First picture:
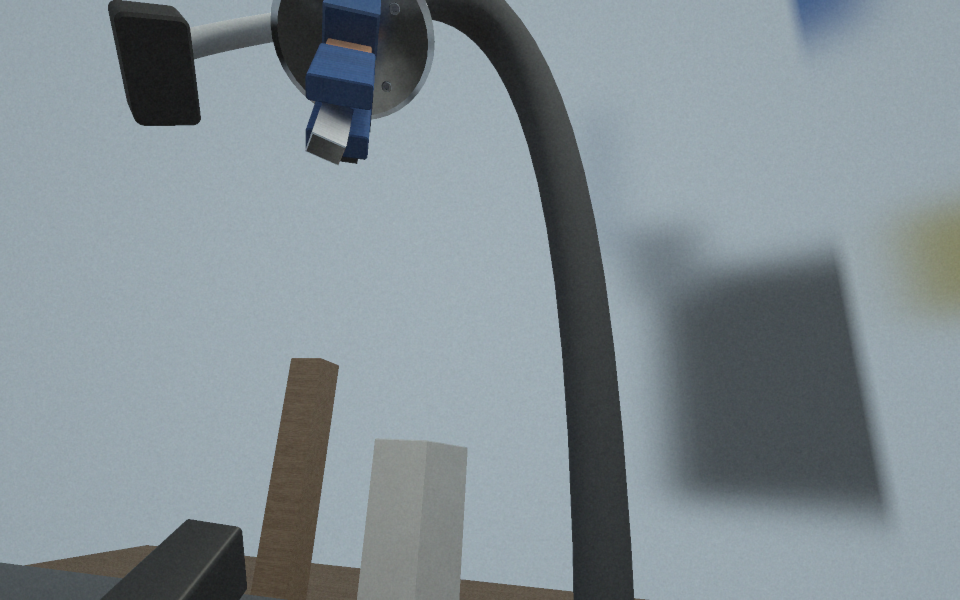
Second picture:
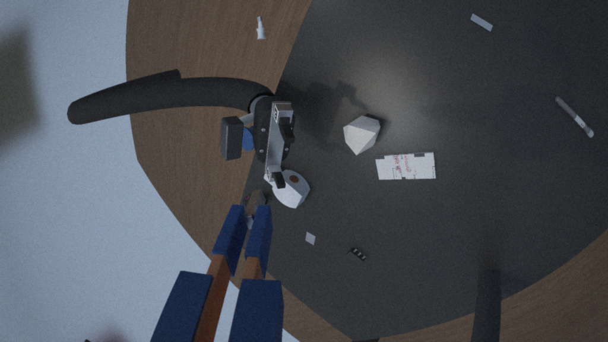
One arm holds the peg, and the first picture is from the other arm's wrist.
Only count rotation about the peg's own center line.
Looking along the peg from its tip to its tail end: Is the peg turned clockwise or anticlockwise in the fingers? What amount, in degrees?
17.2° clockwise
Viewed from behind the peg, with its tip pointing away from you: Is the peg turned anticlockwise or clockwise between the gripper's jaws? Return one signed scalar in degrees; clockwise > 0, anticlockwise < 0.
-17.2
